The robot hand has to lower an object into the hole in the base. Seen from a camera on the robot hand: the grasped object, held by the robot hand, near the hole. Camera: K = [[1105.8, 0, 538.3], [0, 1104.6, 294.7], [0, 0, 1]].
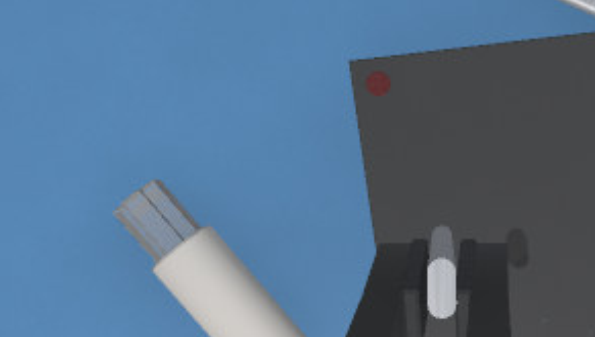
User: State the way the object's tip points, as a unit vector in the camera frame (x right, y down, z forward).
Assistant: [-0.09, -0.13, 0.99]

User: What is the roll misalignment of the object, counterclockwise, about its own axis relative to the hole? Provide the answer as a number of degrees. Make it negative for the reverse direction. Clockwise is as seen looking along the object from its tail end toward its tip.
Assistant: -7

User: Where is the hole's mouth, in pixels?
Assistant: [517, 248]

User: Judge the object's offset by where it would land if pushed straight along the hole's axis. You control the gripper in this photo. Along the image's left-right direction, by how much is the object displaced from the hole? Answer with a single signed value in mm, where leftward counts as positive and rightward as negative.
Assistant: +16 mm

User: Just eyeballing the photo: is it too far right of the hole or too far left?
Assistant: It's too far left.

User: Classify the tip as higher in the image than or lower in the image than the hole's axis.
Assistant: higher

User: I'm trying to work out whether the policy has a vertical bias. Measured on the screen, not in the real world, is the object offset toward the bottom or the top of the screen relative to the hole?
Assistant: Top

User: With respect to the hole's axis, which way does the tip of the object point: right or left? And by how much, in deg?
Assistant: 0 deg

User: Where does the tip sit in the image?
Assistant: [442, 246]

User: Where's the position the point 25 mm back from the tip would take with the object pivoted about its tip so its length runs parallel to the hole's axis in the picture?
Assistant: [441, 258]

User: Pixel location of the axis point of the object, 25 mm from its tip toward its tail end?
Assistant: [442, 258]

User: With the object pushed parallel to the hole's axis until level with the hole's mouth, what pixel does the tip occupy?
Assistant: [442, 239]
